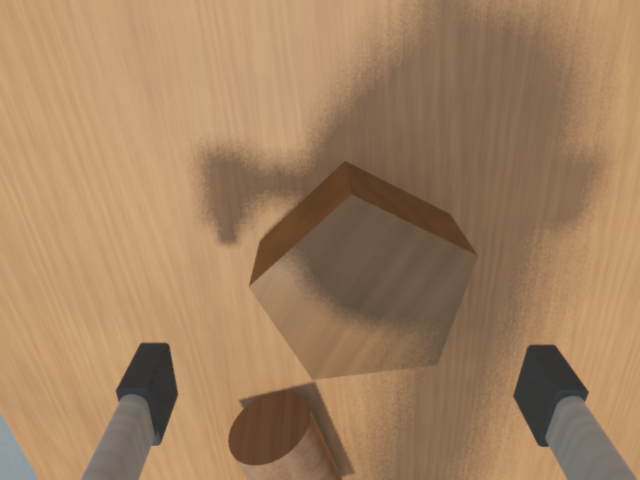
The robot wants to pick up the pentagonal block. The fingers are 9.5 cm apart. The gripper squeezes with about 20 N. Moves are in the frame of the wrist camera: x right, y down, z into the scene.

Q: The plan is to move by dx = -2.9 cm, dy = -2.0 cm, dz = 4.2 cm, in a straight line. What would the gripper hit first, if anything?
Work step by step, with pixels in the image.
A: Path of the gripper's tip: (348, 370) to (263, 283)
Height above the table: 7.5 cm to 2.8 cm
After 4.7 cm, a finger hits the pentagonal block at (404, 315).
Answer: The pentagonal block
